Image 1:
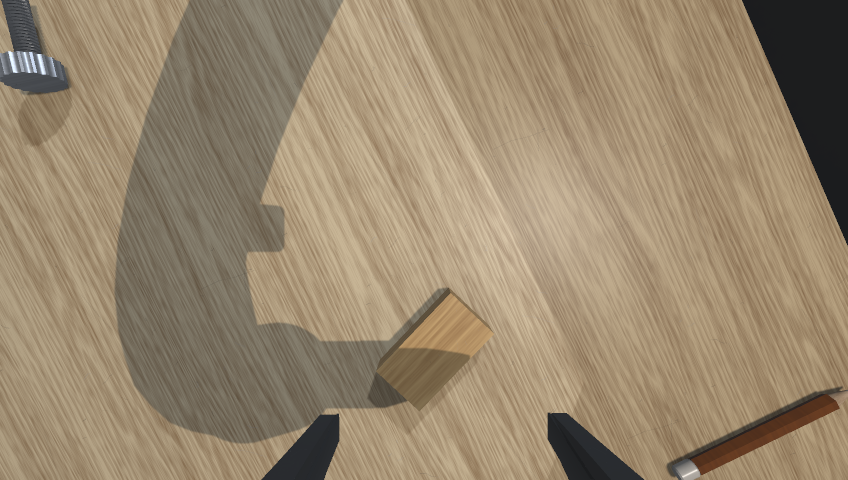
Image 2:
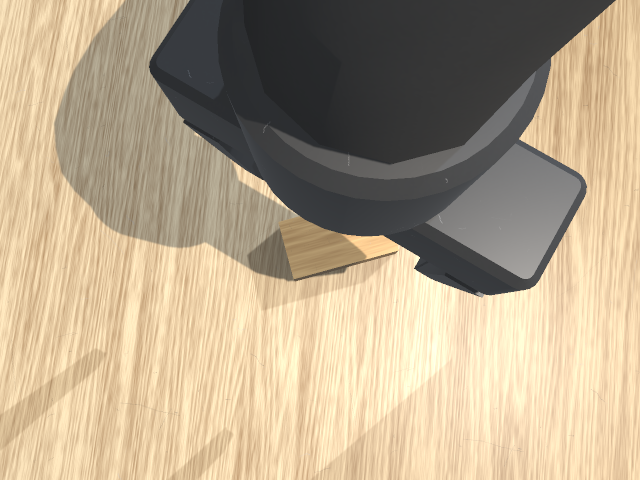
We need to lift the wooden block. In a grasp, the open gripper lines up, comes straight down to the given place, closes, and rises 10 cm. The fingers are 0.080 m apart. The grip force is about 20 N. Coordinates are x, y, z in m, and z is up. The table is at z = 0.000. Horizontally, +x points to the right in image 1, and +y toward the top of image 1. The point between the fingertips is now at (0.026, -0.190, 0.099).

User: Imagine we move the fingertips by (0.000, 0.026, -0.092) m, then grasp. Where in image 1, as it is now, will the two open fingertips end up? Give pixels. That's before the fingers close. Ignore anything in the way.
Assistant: (372, 307) and (499, 306)

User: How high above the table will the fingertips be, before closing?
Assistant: 0.007 m

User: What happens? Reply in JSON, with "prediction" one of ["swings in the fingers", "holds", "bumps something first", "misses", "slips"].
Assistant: {"prediction": "slips"}
